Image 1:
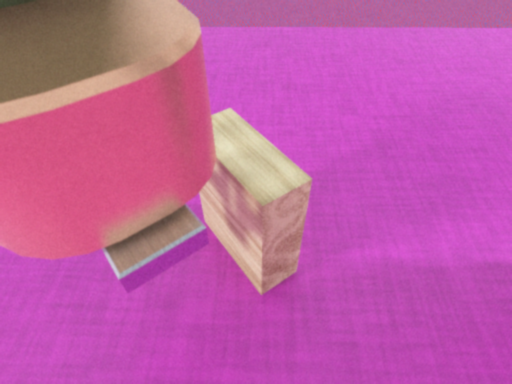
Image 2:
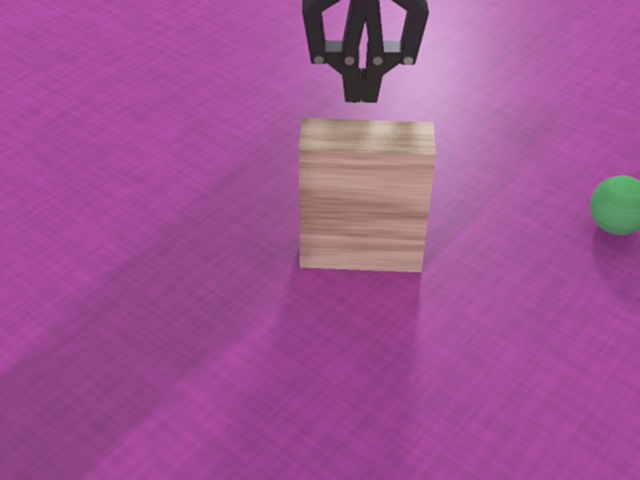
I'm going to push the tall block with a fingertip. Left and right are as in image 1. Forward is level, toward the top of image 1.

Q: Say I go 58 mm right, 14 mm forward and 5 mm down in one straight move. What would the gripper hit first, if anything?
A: The tall block
